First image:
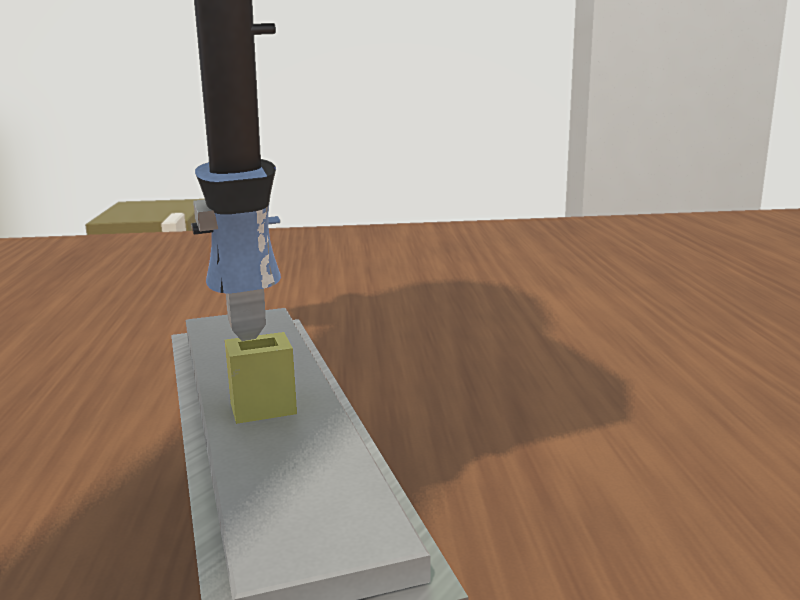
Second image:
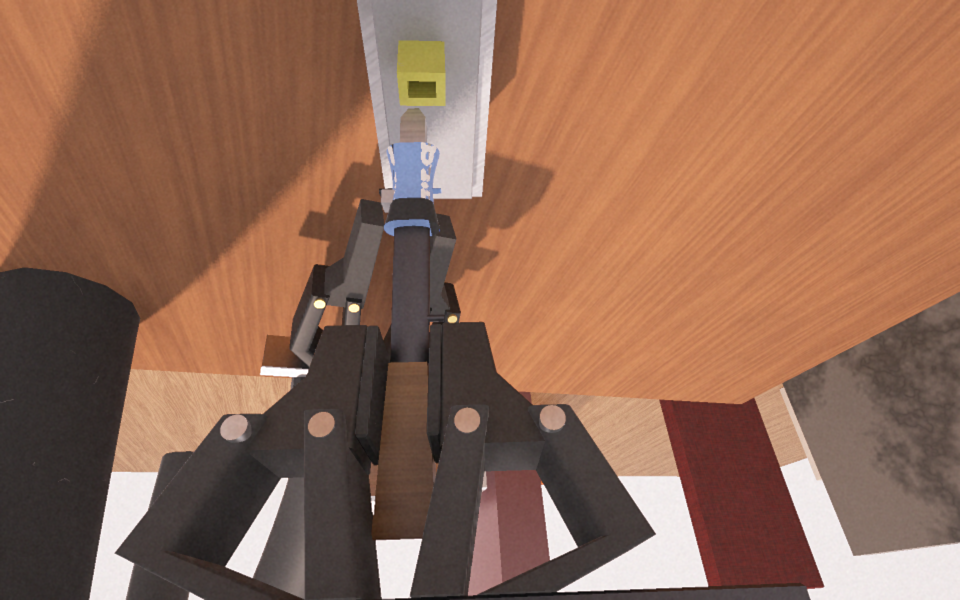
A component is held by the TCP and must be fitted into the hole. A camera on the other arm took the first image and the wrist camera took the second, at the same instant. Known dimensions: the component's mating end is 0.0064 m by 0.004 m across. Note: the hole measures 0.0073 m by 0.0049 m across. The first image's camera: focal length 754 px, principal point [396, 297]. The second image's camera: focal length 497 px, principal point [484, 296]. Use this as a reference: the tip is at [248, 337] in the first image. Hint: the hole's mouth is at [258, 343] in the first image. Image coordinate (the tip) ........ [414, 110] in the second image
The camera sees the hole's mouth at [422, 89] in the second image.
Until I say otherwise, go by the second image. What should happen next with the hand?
Swing the component's back end 14 deg toward the camera, pivoting on its tip. Twist it 3 deg clockwise, as seen from its back end. Shift the component 1.9 mm right and 4.1 mm toward the camera. Then guide it straight in.
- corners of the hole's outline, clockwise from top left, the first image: [237, 342], [274, 337], [278, 345], [240, 350]
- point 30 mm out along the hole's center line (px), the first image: [245, 193]
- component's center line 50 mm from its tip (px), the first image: [228, 74]
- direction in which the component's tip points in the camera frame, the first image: [-0.04, 0.85, 0.53]
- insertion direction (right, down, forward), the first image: [0.02, 0.95, 0.31]
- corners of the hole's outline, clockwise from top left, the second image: [407, 81], [435, 81], [436, 98], [408, 97]
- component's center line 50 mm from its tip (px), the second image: [411, 290]
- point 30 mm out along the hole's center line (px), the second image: [421, 171]
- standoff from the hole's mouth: 3.0 mm
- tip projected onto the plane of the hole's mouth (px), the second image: [414, 103]
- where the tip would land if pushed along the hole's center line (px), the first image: [249, 352]
